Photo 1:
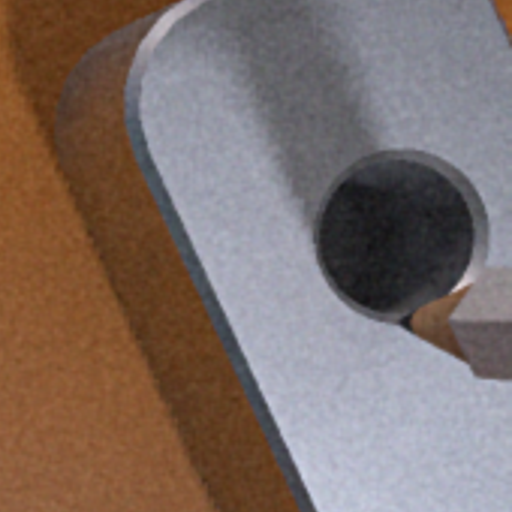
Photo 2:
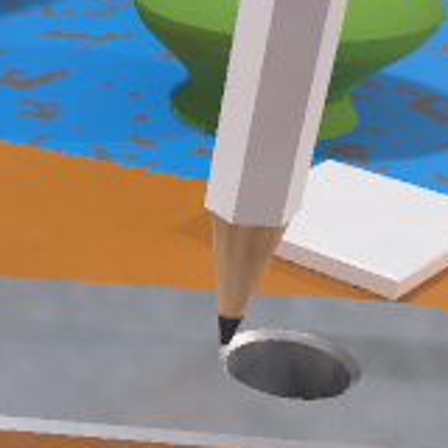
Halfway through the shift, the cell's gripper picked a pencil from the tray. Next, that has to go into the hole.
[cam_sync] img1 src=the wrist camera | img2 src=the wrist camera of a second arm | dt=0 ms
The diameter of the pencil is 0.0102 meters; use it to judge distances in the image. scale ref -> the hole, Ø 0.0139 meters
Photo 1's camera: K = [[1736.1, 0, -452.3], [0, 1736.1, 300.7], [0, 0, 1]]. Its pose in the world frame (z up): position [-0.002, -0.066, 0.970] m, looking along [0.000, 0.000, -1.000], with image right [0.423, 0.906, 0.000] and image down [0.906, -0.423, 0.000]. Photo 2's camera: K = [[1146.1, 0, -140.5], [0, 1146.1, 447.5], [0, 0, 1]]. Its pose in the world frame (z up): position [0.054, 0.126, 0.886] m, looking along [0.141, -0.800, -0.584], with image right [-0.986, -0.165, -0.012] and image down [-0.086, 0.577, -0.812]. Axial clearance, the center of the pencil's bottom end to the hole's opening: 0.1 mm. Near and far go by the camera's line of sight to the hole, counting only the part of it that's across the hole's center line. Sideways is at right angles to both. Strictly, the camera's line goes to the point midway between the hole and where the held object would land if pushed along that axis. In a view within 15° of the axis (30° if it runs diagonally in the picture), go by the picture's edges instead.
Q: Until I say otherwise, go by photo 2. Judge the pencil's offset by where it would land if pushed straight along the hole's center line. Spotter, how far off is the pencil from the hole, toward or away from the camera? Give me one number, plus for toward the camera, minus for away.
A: -2 mm
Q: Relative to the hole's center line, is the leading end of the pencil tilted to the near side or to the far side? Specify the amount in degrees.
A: 0°
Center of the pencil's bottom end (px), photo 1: (404, 322)
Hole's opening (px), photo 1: (401, 236)
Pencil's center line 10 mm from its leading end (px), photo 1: (463, 324)
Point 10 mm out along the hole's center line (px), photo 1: (461, 232)
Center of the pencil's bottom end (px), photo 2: (224, 343)
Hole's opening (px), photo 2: (288, 362)
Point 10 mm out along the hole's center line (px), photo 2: (307, 285)
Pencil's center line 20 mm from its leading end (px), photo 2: (256, 185)
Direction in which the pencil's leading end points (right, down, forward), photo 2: [0.01, 0.81, 0.58]
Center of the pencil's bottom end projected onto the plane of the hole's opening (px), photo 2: (224, 344)
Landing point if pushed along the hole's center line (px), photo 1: (403, 322)
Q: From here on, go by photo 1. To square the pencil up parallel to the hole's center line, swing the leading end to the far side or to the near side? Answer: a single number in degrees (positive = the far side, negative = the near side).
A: 0
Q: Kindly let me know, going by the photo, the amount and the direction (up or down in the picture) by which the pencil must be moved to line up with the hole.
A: Up, 8 mm
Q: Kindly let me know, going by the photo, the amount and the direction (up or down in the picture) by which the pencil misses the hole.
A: Down, 8 mm
